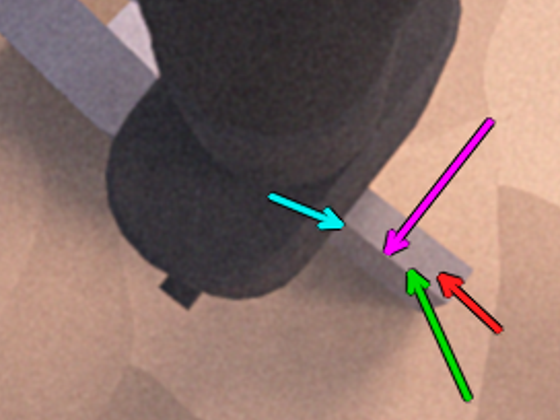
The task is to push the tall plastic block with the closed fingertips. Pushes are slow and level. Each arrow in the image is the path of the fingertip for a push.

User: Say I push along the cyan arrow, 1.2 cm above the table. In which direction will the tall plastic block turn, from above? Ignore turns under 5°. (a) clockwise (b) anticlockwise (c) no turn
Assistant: c
